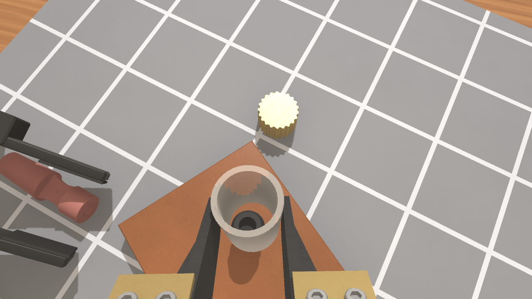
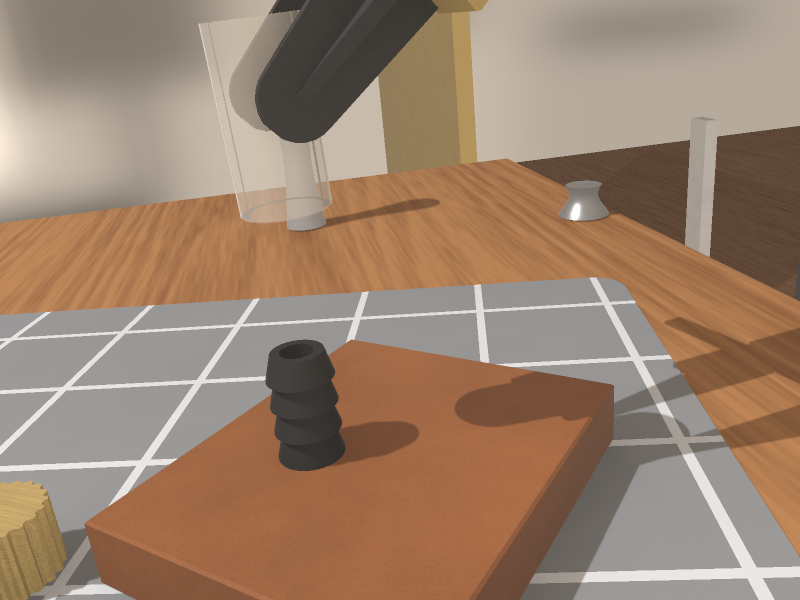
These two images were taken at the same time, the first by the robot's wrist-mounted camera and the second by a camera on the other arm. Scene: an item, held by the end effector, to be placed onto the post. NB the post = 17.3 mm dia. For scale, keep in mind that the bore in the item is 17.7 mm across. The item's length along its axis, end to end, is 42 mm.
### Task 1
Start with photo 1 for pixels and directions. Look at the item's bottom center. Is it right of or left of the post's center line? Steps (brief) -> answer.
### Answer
Bottom at (252, 224), post at (247, 225)
Gap along the axis ≈ 34.1 mm
Pushed straight on, it lands at (253, 233)
Its miss has a component of 6.4 px right
Scale that way ≈ 2.05 px/mm
Offset = 6.4 / 2.05 = 3.1 mm
Final answer: Right
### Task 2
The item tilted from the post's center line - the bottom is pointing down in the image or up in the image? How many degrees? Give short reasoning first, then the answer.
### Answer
Bottom at (252, 224)
30 mm back along its center line: (249, 208)
If it were straight, that would be at (250, 212)
The difference has a component of 4.1 px up in the image
At about 3.13 px/mm, that's 4.1 / 3.13 = 1.3 mm
Its rear end leans asin(1.3 / 30) = 2° that way, so its bottom points down in the image
Final answer: 2° down
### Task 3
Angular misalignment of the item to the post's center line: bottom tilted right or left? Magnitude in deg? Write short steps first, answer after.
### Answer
Bottom at (252, 224)
30 mm back along its center line: (249, 208)
If it were straight, that would be at (250, 212)
The difference has a component of 1.4 px left
At about 3.13 px/mm, that's 1.4 / 3.13 = 0.4 mm
Its rear end leans asin(0.4 / 30) = 1° that way, so its bottom points right
Final answer: 1° right
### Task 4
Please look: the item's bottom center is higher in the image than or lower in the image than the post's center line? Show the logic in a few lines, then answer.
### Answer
Bottom at (252, 224), post at (247, 225)
Gap along the axis ≈ 34.1 mm
Pushed straight on, it lands at (253, 233)
Its miss has a component of 7.6 px down in the image
Scale that way ≈ 2.08 px/mm
Offset = 7.6 / 2.08 = 3.7 mm
Final answer: Lower
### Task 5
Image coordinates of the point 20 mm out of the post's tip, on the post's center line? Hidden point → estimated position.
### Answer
(246, 220)
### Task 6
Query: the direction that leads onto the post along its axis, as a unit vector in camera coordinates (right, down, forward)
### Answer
[-0.02, 0.32, 0.95]
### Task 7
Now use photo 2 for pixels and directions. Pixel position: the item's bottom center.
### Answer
(286, 209)
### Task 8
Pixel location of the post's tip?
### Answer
(296, 351)
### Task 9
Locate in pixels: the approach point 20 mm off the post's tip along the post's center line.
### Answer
(284, 273)
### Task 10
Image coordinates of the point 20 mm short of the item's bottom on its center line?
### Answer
(270, 122)
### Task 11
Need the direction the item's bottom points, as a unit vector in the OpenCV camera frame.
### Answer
[0.13, 0.91, 0.38]
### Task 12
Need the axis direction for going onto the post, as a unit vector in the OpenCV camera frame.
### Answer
[0.09, 0.93, 0.36]
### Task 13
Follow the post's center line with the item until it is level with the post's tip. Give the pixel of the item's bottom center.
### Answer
(306, 343)
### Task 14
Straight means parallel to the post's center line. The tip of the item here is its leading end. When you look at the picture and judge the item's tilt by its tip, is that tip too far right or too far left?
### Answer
The tip is too far right.
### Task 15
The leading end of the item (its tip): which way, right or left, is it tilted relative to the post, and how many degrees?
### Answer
Right, 2°
